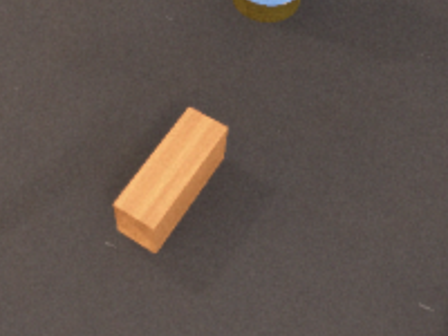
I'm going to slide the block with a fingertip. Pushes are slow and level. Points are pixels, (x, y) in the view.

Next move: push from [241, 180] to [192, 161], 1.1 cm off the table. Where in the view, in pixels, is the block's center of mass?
[172, 179]

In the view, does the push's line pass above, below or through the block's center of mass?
Above it

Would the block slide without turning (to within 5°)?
No
